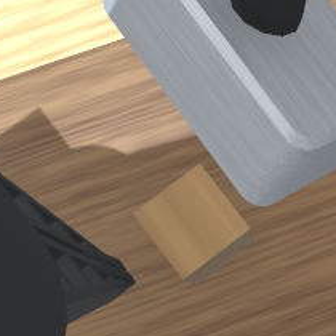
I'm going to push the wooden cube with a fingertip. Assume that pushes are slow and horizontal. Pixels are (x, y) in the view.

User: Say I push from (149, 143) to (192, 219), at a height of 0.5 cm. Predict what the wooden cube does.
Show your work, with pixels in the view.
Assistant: In the view, it goes mostly down.
The center of mass is at (198, 228). Projected to the push's height, it's at (201, 232).
The push's line passes through the center of mass.
Pushing down, through the center of mass, slides it with almost no turn.
Answer: It slides along with almost no turn.
